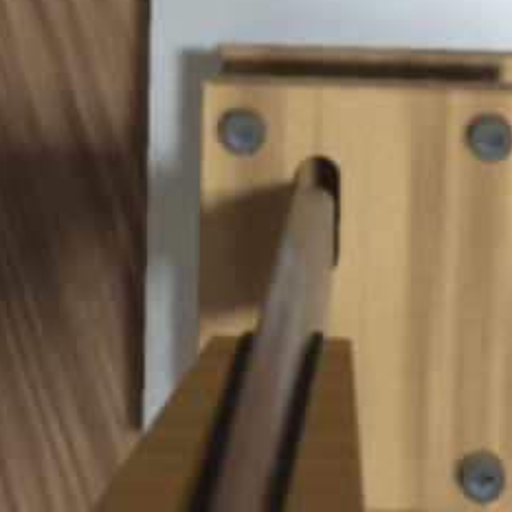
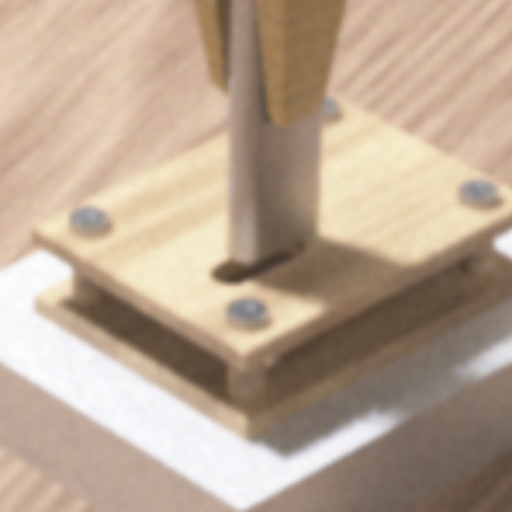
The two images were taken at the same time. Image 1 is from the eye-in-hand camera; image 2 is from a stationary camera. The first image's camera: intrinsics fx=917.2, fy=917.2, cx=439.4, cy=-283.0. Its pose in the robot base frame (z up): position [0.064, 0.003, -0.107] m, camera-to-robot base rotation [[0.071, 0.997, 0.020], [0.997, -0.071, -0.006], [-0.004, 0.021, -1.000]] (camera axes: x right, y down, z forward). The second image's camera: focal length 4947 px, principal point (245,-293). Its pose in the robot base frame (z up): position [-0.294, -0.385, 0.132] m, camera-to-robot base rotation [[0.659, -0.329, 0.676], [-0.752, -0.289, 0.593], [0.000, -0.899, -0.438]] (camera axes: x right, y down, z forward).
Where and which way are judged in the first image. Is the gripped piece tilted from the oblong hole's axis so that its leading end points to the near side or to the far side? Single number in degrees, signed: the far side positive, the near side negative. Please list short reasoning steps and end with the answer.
If it were straight, the gripped piece would be seen about 32° from end-on
It's seen about 33° from end-on
Its back end leans 33 - 32 = 1° to the far side, so its leading end points to the near side
=> -1
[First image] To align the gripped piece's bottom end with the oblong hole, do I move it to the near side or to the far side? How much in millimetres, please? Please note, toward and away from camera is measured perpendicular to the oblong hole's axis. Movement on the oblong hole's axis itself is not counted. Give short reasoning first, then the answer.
The first image: leading end at (312,240), oblong hole at (316,216)
The second image: leading end at (273,245), oblong hole at (258,260)
Let g be the gap along the axis, d the offset away from the first image's camera, and s the offset to the right in the first image
s ≈ 0.2 mm
In the first image it looks 2.7 mm out along the axis: 0.51 g + 0.86 d = 2.7
In the second image it looks 1.9 mm out along the axis: 0.85 g + 0.28 d + 0.46 s = 1.9
Solving: g = 1.4 mm, d = 2.3 mm
=> near side, 2.3 mm
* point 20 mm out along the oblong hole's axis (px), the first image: (290,324)
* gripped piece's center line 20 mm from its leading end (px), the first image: (285,362)
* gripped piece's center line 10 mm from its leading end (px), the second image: (274,180)
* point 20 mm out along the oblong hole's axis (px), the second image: (258,129)
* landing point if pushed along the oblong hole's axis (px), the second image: (272,254)
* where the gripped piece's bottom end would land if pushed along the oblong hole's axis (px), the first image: (313,234)
